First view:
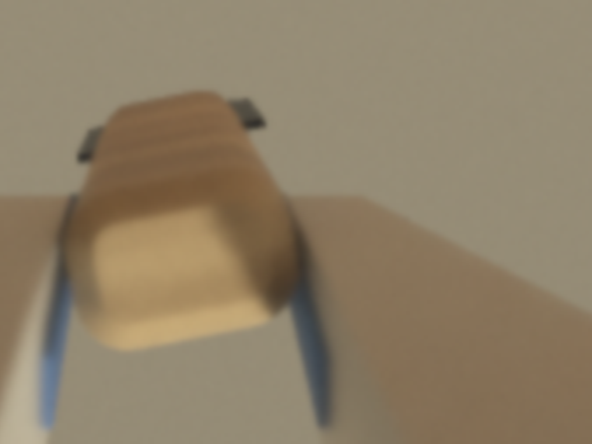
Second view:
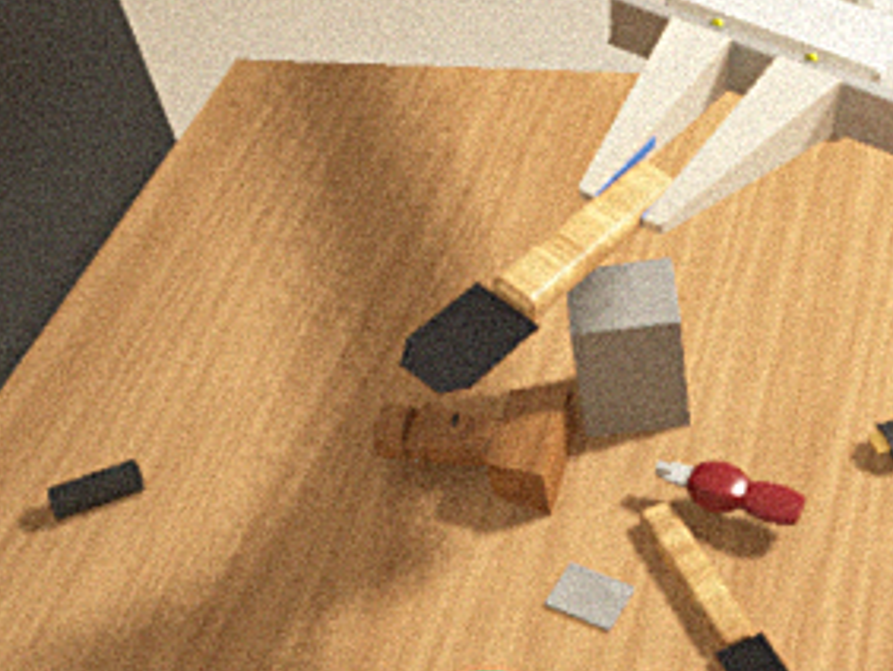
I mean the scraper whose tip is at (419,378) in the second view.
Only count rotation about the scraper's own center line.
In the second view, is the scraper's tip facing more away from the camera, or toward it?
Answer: Toward
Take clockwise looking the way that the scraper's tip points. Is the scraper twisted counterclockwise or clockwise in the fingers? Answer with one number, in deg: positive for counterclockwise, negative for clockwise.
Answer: 11
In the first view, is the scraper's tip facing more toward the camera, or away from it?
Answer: Away
